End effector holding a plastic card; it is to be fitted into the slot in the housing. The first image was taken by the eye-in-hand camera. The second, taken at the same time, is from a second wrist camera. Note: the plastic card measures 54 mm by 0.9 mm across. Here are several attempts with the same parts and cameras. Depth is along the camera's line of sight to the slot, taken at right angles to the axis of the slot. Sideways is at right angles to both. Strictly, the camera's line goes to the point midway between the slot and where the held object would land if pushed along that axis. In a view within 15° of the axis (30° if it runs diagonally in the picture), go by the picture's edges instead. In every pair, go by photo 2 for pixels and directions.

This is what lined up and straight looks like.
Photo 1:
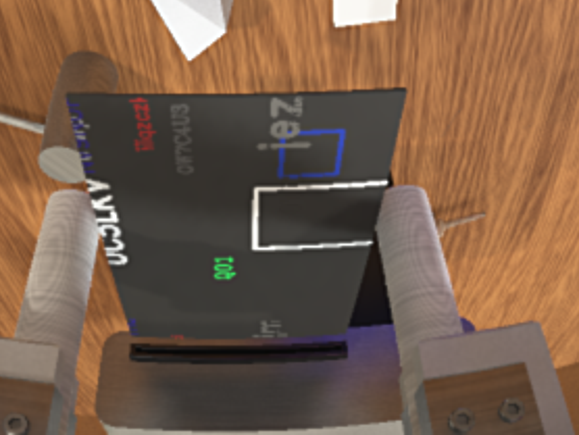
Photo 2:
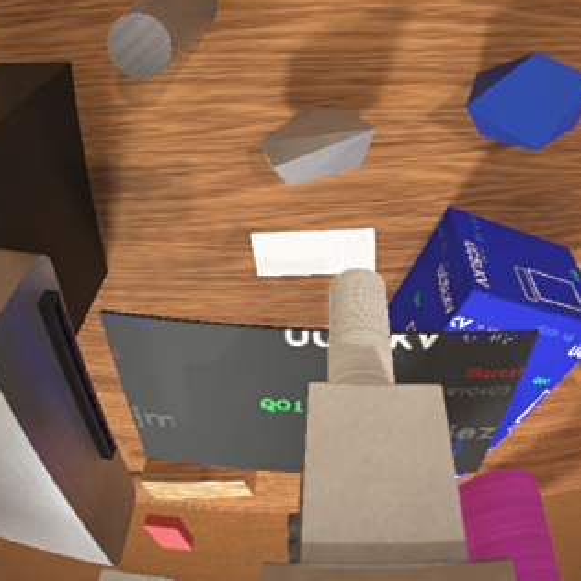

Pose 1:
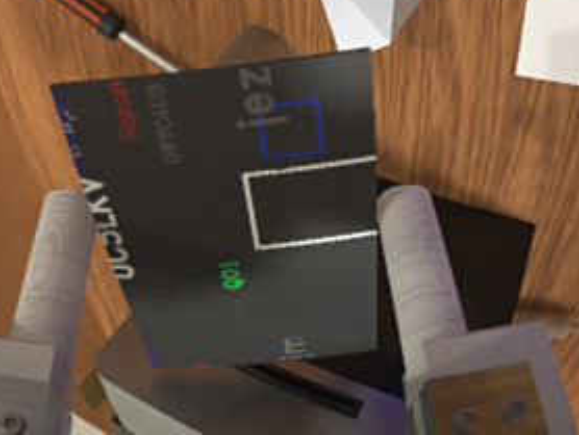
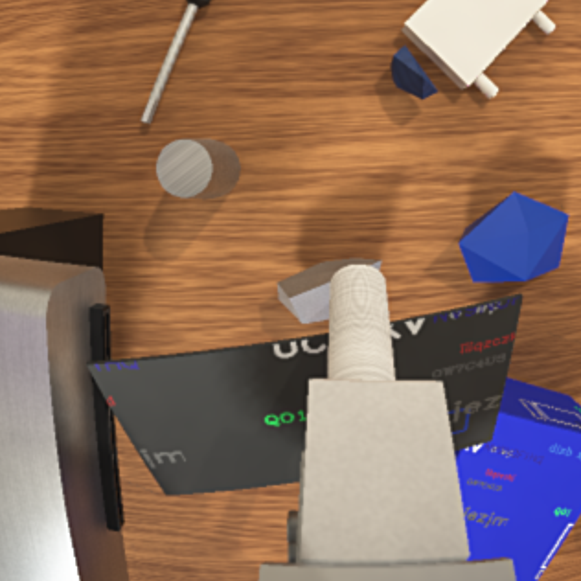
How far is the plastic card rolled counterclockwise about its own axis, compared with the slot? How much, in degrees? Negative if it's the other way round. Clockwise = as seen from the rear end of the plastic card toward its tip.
30
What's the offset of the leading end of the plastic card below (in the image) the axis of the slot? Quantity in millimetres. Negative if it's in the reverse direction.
2
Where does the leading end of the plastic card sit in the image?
(130,440)
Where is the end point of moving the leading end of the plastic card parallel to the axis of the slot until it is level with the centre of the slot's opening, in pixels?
(113,437)
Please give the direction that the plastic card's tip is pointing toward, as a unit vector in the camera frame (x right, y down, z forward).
[-0.98, 0.14, -0.10]
